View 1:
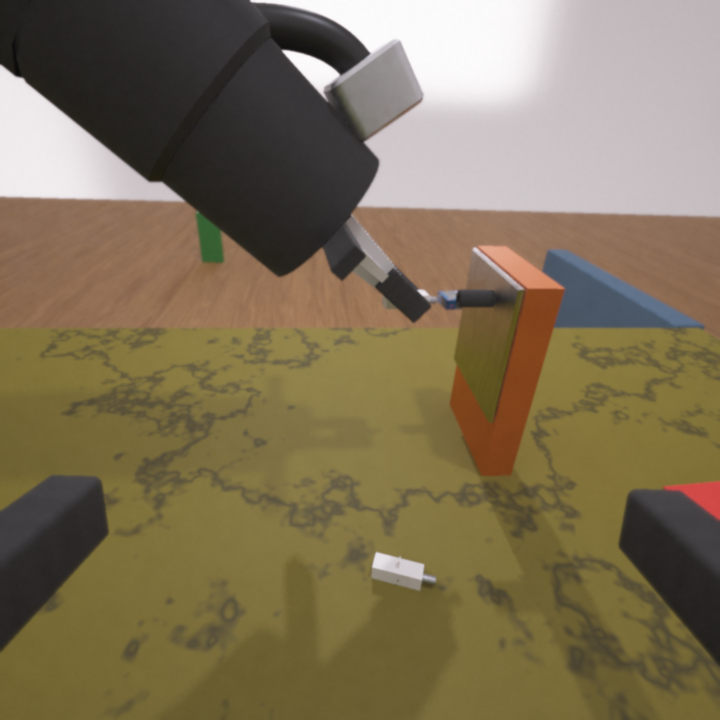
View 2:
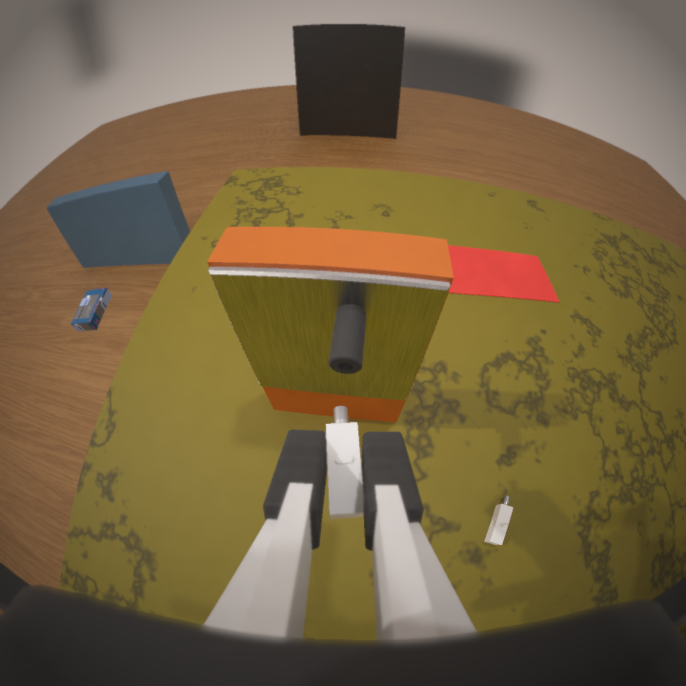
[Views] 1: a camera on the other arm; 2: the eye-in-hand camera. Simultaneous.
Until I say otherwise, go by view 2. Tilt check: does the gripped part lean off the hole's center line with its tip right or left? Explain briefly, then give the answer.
Tip at (340,408)
20 mm back along its center line: (344,483)
If it were straight, that would be at (331,484)
The difference has a component of 13.2 px right
At about 4.23 px/mm, that's 13.2 / 4.23 = 3.1 mm
Its back end leans asin(3.1 / 20) = 9° that way, so its tip points left
So: left
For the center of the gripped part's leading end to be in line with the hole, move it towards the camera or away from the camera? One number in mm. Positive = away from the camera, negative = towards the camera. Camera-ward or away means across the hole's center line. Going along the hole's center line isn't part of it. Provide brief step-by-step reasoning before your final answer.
View 2: tip at (340,408), hole at (345,366)
View 1: tip at (435,300), hole at (458,298)
Let g be the gap along the axis, d the offset away from view 2's camera, and s the offset to the right in view 2
s ≈ 0.1 mm
In view 2 it looks 11.1 mm out along the axis: 0.87 g + 0.49 d = 11.1
In view 1 it looks 1.1 mm across the axis (down is positive): 0.91 d + 0.41 s = 1.1
Solving: g = 12.1 mm, d = 1.2 mm
So: -1.2
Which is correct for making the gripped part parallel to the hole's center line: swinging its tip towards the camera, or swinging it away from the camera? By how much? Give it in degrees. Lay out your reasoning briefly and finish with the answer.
Tip at (340,408)
20 mm back along its center line: (344,483)
If it were straight, that would be at (331,484)
The difference has a component of 1.1 px towards the camera
At about 0.61 px/mm, that's 1.1 / 0.61 = 1.8 mm
Its back end leans asin(1.8 / 20) = 5° that way, so its tip points away from the camera
So: towards, 5°
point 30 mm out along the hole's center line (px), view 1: (402,297)
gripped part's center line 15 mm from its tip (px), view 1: (408,299)
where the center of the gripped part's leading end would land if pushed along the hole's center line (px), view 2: (345,368)
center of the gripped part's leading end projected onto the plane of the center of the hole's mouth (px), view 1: (458,300)
